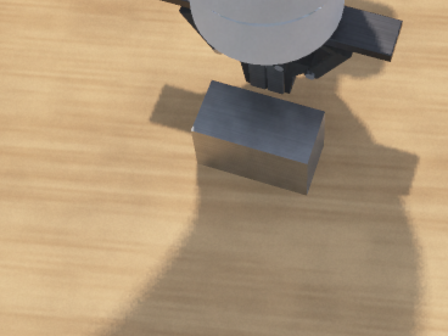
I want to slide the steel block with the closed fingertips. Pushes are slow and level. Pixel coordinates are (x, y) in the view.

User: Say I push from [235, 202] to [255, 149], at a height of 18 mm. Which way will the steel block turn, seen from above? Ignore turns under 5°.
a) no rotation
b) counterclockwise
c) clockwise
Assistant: a
